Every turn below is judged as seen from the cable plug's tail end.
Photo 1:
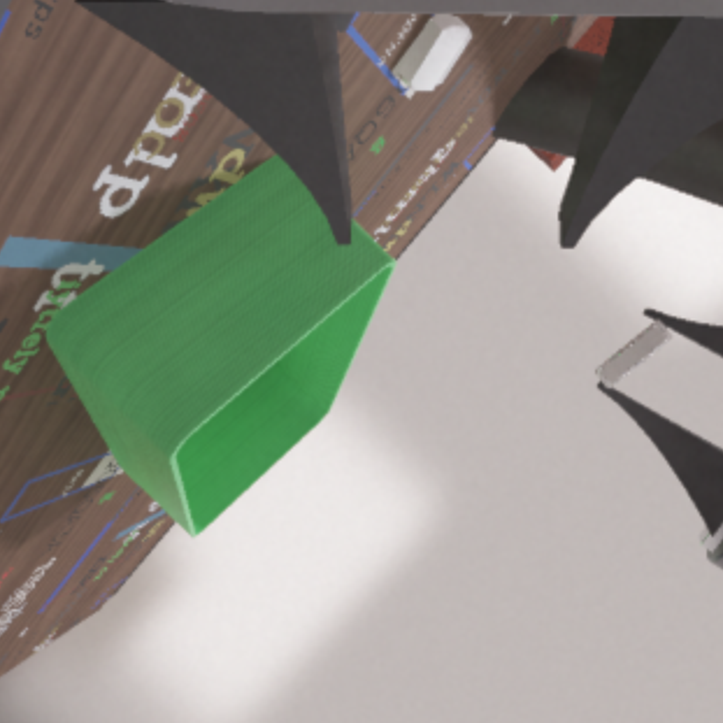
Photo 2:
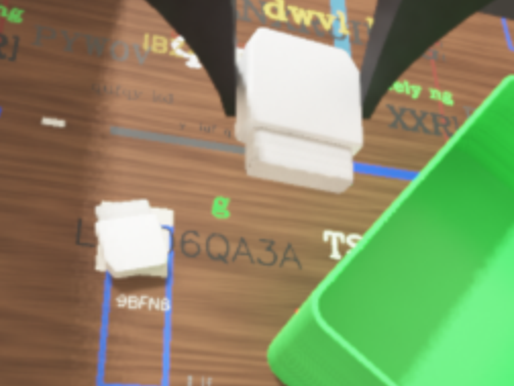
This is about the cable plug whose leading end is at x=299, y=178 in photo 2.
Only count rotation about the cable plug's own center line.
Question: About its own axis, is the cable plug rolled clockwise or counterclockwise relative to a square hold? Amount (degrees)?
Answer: 19° counterclockwise
